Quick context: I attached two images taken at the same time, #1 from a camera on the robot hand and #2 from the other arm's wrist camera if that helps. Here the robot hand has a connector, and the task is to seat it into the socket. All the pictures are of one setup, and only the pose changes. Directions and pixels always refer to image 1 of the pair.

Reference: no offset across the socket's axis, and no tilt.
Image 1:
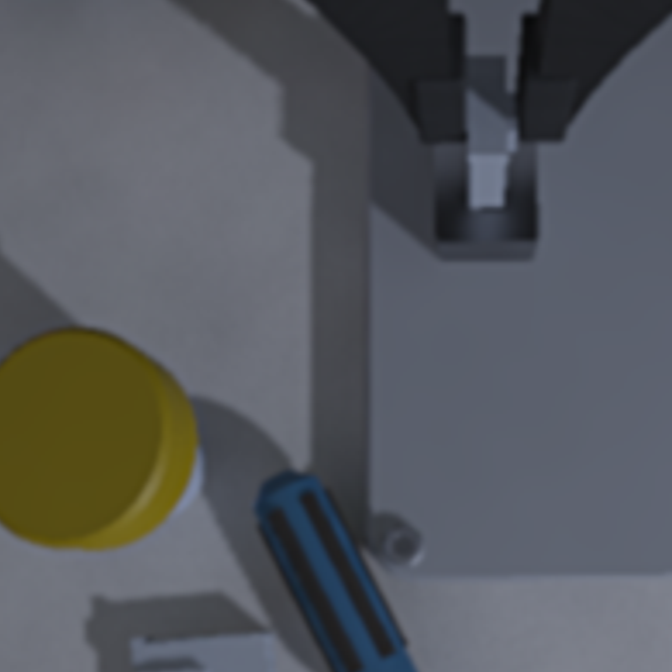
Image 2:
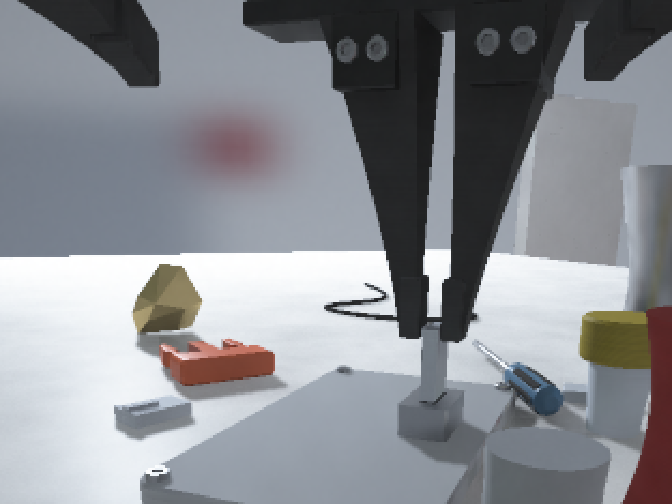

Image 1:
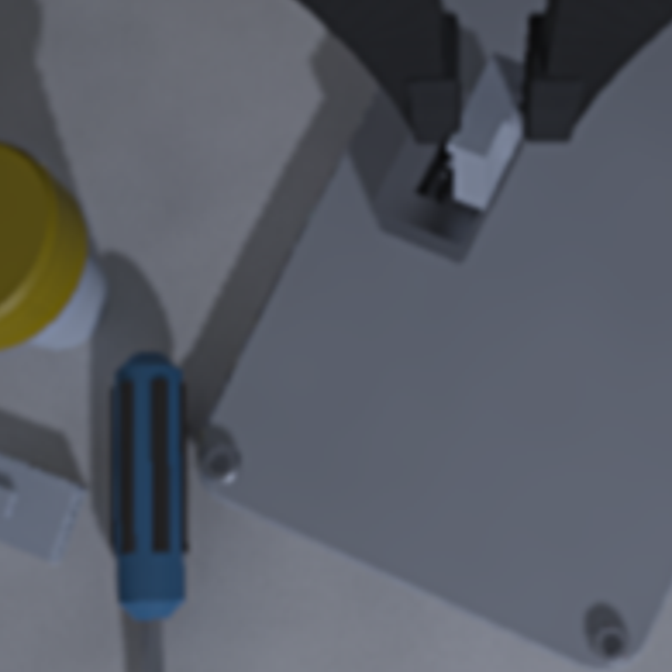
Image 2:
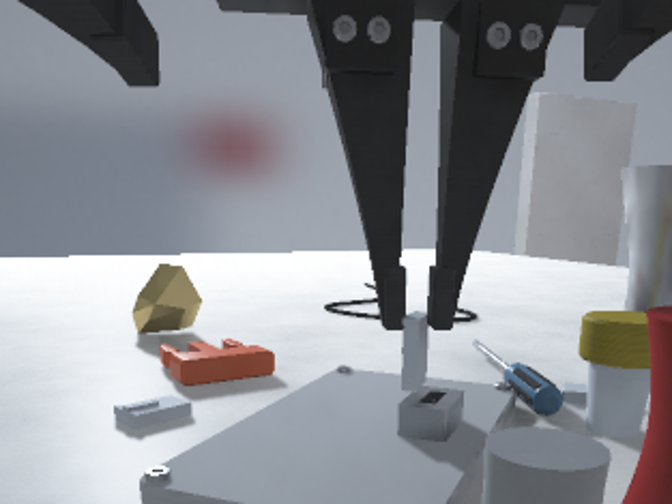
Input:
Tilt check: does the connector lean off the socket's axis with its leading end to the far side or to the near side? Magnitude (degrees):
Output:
0°
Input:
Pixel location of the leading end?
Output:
(487, 167)
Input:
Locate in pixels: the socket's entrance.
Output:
(450, 160)
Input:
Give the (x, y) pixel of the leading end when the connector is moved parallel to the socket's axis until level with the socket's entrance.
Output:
(487, 174)

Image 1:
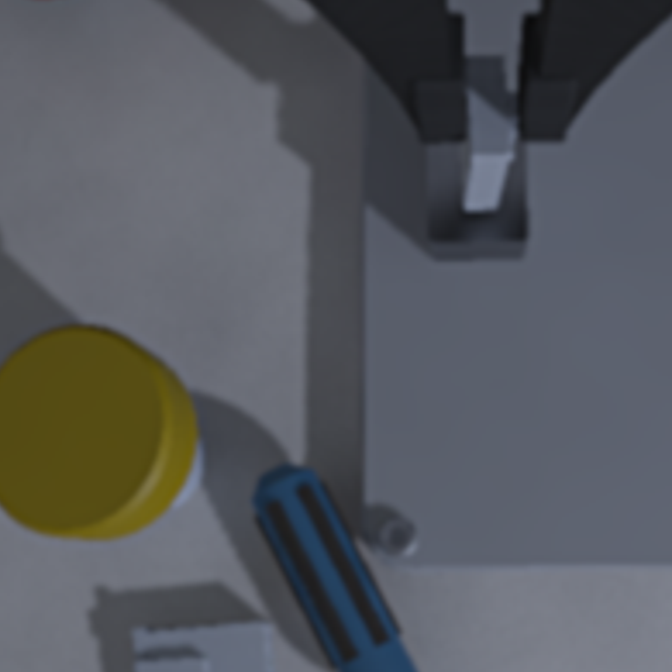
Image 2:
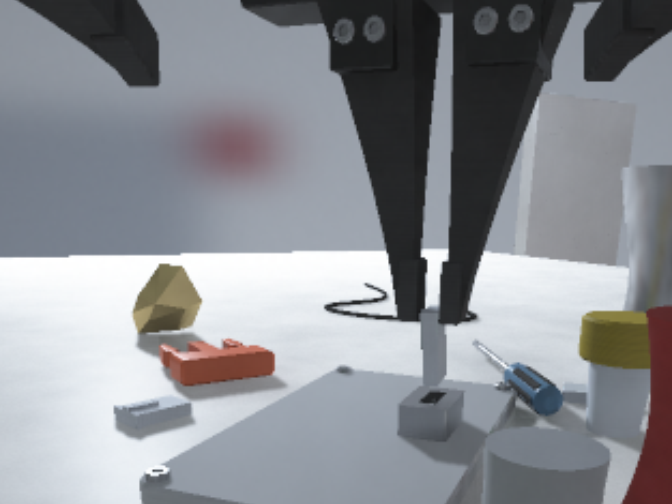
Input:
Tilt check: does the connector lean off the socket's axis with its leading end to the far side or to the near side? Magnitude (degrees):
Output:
1° to the near side
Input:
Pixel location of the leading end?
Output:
(477, 169)
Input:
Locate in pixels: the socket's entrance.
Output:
(477, 169)
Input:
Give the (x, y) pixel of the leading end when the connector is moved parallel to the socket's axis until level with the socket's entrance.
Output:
(477, 181)
